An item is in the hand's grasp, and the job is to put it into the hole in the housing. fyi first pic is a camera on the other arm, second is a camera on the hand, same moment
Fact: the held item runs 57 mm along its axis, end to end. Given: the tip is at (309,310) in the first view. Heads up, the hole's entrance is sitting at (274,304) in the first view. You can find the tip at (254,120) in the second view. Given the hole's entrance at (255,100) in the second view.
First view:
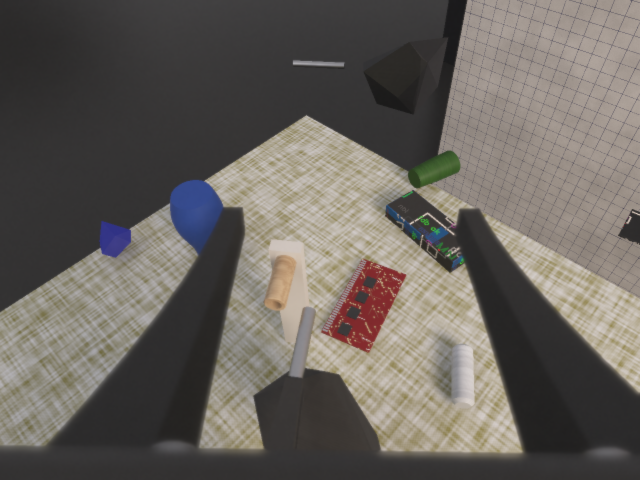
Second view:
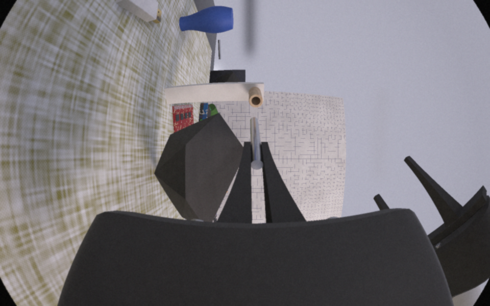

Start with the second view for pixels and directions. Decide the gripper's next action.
Move the item 3.1 mm right and 16.8 mm closer to the camera. Then slide it straight in.
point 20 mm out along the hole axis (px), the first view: (265,341)
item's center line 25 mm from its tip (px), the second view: (255,135)
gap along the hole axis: 0.2 mm
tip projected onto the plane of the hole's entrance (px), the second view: (254,120)
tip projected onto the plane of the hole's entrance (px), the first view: (309,310)

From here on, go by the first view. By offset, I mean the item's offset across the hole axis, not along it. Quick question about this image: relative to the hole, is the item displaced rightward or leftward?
It's displaced rightward.

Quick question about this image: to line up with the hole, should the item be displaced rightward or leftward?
It should be displaced leftward.
